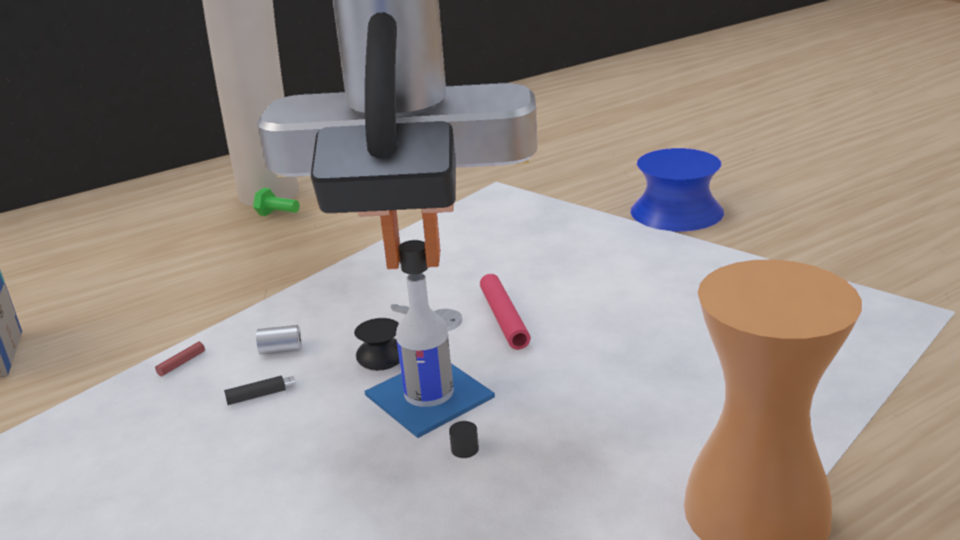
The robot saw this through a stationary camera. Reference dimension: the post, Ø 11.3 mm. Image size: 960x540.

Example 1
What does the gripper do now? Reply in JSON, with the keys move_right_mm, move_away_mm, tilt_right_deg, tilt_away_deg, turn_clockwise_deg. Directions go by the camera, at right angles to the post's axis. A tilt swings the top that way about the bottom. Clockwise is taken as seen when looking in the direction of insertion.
{"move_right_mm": 0.0, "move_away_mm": 0.2, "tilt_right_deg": 0, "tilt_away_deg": 0, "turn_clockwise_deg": 0}

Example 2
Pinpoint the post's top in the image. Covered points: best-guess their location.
(415, 276)

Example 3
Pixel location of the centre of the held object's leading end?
(414, 268)

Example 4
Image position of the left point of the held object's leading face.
(400, 269)

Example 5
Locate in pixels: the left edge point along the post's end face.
(406, 278)

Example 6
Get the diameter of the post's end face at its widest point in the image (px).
20

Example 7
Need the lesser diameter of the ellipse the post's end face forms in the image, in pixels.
9

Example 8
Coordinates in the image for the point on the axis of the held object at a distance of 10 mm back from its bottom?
(413, 252)

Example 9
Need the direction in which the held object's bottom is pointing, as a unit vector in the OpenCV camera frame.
[0.06, 0.88, 0.48]

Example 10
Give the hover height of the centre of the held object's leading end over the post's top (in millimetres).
5.8

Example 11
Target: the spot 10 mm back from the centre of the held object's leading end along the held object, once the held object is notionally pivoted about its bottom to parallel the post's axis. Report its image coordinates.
(413, 252)

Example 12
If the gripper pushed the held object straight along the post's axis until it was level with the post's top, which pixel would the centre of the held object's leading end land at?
(415, 277)
